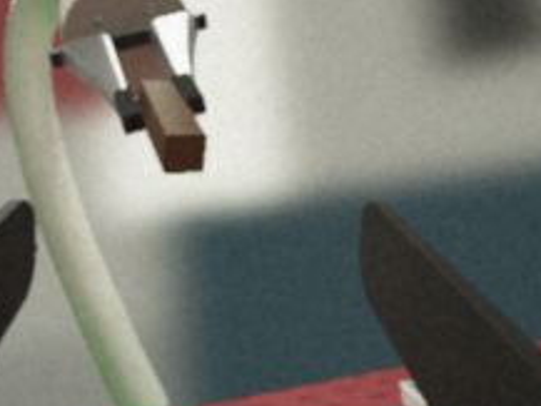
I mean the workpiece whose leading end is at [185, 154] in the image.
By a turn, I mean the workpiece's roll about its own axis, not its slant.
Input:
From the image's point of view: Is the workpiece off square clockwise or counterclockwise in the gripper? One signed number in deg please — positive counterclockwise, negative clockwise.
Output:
-17
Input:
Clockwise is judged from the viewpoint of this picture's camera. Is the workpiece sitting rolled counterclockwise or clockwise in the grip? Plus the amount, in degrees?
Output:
clockwise, 17°
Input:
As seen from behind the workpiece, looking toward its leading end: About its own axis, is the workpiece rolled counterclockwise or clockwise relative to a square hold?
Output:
counterclockwise
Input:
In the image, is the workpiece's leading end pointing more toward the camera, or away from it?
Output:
toward
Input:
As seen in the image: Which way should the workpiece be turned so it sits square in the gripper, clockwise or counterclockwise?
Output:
counterclockwise
